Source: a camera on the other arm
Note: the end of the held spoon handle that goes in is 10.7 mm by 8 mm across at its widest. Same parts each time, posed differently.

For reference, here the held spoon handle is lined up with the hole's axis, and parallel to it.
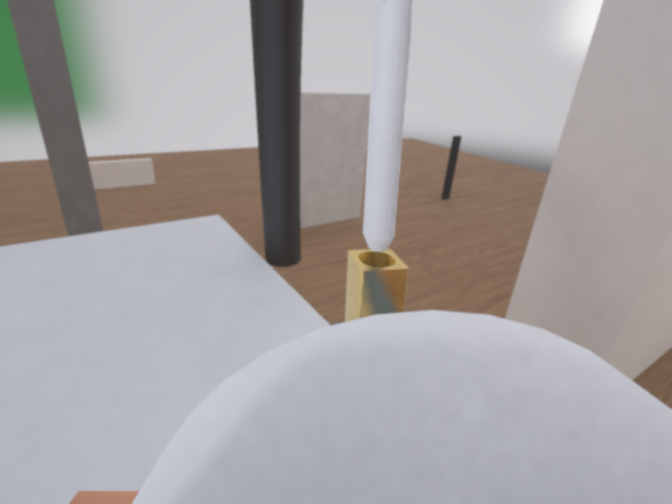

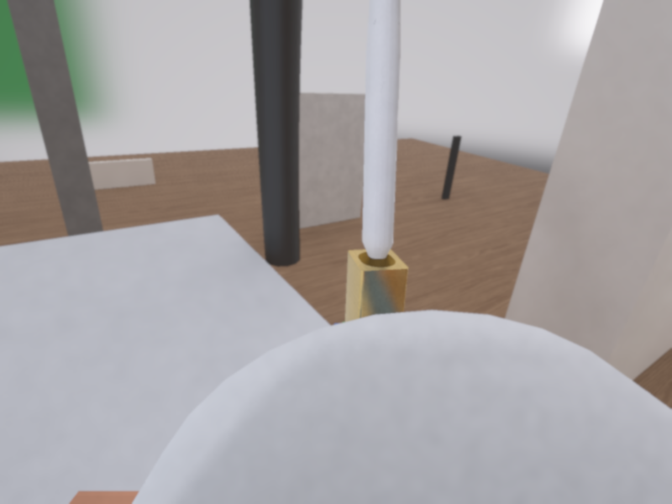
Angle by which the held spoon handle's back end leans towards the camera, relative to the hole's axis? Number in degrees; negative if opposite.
-5
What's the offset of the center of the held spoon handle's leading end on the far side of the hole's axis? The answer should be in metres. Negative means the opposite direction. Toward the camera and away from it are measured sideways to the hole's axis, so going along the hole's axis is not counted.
0.001
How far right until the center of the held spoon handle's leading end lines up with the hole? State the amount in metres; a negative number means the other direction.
0.000
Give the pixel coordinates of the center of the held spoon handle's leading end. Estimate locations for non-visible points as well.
(377, 255)
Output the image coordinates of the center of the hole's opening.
(376, 258)
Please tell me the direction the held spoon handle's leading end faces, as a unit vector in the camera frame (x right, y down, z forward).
[0.00, 0.96, 0.27]

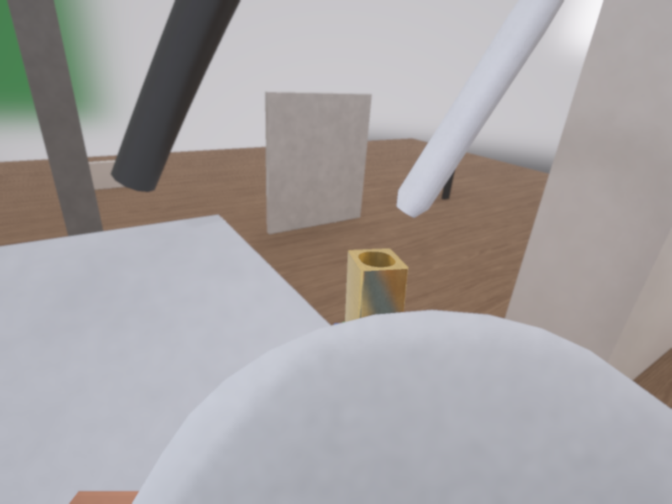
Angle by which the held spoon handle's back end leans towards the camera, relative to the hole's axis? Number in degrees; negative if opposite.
-6
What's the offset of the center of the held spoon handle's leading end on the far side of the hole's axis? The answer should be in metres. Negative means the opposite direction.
0.002
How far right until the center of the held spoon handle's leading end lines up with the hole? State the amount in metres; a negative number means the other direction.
-0.007
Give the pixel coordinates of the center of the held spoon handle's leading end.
(405, 211)
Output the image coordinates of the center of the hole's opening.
(376, 258)
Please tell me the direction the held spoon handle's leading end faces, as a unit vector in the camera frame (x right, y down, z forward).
[-0.50, 0.82, 0.28]

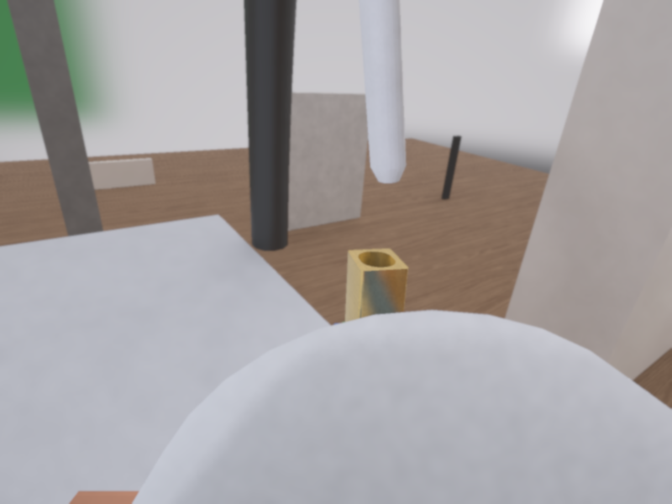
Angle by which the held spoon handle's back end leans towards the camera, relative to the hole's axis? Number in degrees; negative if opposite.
2
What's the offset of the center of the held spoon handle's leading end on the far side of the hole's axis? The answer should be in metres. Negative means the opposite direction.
0.001
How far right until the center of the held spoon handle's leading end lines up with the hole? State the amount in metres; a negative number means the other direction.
-0.002
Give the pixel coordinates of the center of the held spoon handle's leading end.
(388, 180)
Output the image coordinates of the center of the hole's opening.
(376, 258)
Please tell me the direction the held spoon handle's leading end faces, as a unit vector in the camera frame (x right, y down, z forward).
[0.10, 0.92, 0.37]

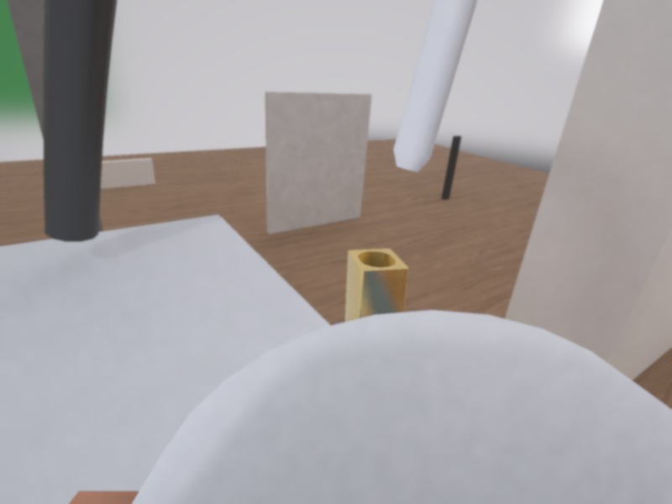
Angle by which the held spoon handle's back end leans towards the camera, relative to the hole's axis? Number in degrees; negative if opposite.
-4
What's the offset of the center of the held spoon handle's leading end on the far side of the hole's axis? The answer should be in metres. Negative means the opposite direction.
0.003
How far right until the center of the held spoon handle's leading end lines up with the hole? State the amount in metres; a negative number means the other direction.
-0.007
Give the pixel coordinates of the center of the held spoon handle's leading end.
(407, 168)
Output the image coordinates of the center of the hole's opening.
(376, 258)
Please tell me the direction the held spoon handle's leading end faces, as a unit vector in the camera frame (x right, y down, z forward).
[-0.23, 0.93, 0.30]

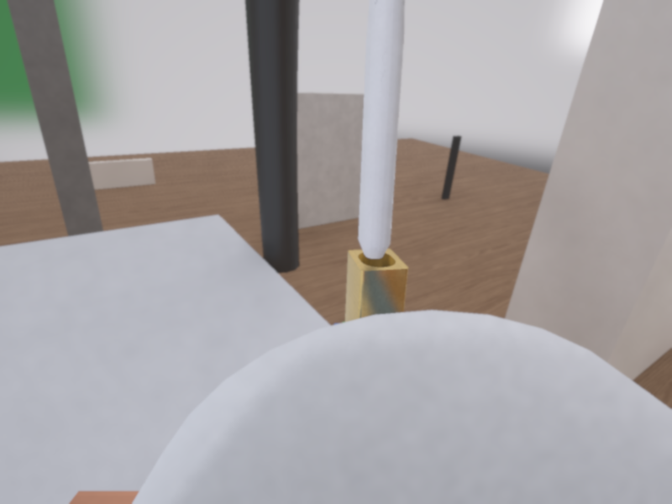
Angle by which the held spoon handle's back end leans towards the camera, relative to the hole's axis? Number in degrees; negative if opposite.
-1
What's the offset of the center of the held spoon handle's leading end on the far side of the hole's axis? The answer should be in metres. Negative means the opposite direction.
-0.004
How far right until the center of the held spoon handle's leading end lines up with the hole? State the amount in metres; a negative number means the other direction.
0.001
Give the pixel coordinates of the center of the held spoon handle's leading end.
(373, 254)
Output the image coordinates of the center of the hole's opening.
(376, 258)
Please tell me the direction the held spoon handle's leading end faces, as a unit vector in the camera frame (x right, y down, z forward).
[-0.02, 0.94, 0.34]

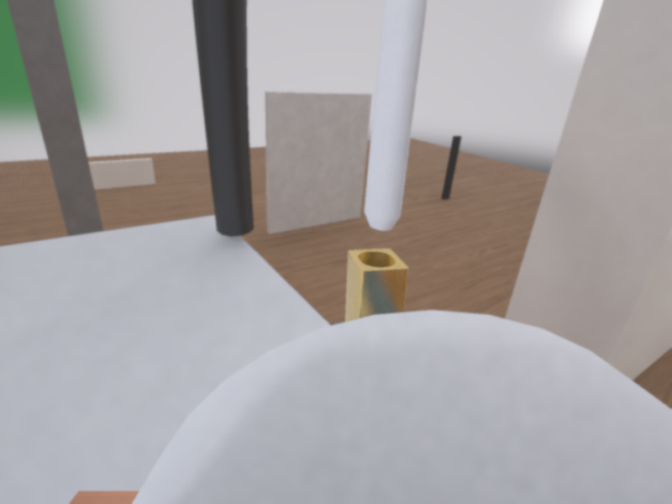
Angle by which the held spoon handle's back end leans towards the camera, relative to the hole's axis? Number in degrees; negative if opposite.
0
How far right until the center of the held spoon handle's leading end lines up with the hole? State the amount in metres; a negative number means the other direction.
0.000
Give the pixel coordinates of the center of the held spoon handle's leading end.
(380, 227)
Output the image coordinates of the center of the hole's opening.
(376, 258)
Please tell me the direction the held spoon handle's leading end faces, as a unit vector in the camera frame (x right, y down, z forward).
[-0.06, 0.93, 0.36]

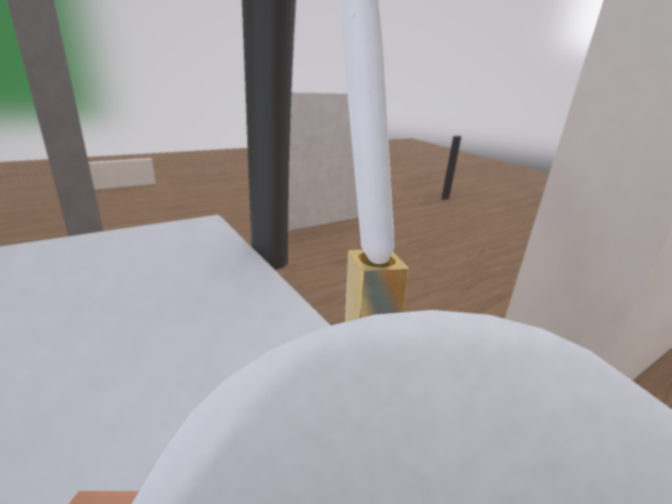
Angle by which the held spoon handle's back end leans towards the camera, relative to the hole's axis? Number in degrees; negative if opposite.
3
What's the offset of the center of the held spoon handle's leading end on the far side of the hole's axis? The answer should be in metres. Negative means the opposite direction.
-0.002
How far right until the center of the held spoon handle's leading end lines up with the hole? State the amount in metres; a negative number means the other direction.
-0.001
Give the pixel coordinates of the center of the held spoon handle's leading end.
(378, 259)
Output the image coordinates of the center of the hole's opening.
(376, 258)
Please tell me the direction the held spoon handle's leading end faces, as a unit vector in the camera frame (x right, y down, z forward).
[0.11, 0.92, 0.37]
